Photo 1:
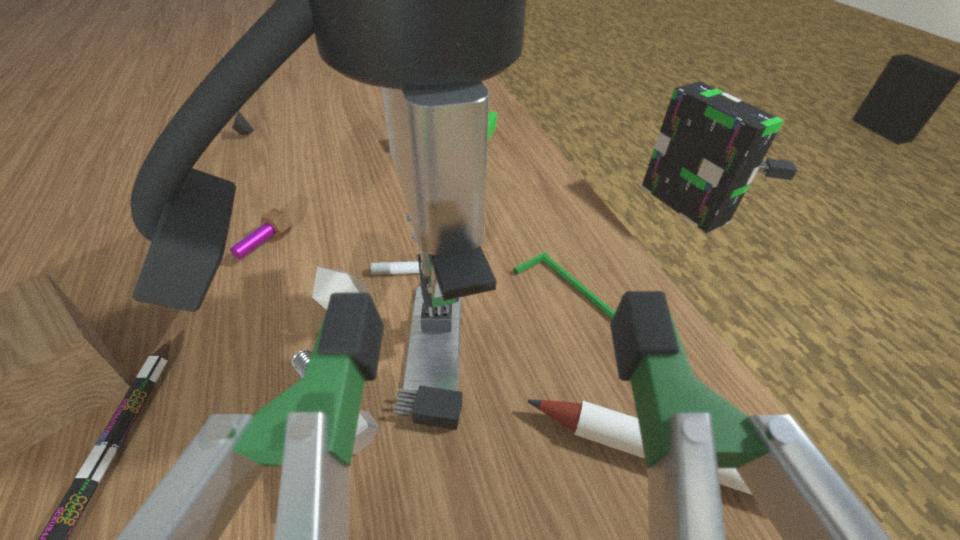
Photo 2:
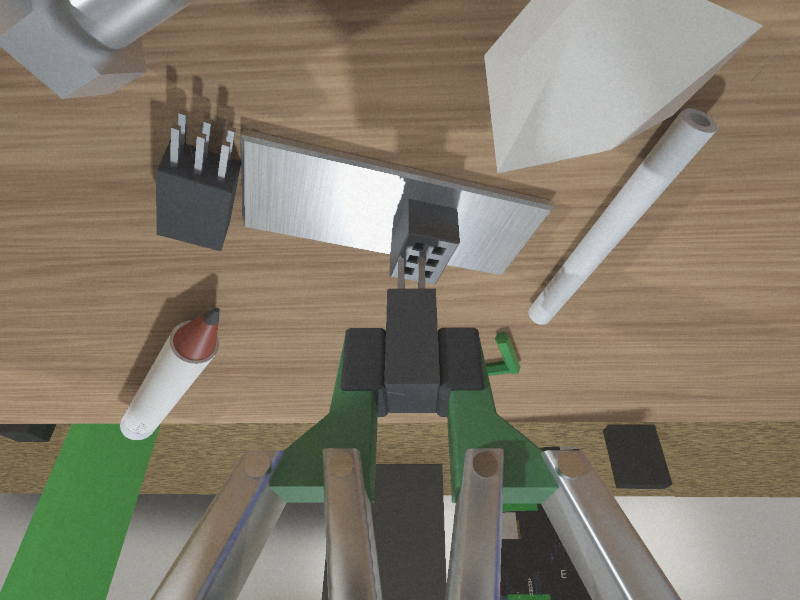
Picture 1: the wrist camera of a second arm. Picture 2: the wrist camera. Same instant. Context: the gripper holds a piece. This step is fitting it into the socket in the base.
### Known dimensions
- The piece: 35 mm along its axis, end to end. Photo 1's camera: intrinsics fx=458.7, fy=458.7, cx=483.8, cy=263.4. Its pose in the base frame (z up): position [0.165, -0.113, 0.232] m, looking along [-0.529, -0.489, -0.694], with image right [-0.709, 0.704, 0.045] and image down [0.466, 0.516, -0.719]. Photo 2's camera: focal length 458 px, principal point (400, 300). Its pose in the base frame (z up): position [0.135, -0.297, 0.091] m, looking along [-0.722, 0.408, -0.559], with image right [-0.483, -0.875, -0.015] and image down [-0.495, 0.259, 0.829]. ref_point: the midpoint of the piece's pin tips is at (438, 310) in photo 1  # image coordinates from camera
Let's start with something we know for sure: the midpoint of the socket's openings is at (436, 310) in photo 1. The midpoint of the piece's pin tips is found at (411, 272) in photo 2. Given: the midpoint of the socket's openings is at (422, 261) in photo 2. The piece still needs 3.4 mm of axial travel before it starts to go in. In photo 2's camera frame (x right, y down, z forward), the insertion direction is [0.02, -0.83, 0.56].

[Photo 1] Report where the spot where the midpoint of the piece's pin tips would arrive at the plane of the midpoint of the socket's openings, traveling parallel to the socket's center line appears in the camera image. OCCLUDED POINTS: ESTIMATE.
(438, 314)
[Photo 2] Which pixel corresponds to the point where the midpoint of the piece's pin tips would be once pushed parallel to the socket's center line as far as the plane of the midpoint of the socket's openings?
(411, 262)
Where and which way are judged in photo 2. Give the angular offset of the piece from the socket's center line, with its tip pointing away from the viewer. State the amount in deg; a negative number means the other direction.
+1
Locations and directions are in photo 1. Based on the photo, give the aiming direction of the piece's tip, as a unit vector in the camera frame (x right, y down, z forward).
[-0.02, 0.72, 0.69]
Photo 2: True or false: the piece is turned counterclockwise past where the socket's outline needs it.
True
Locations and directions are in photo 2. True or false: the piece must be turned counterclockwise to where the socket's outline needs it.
False
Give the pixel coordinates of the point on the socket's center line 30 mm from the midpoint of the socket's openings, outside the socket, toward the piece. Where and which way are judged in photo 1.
(435, 276)
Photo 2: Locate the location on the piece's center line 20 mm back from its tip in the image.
(411, 339)
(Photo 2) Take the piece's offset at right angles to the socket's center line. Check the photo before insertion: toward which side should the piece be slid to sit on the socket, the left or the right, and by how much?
The right, 3 mm
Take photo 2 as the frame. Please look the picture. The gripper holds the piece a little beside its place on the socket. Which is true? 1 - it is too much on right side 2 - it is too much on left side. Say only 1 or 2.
2
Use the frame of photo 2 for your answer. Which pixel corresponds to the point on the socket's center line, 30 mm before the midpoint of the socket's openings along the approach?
(424, 365)
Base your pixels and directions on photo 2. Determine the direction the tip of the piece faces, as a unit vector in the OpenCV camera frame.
[0.01, -0.82, 0.58]
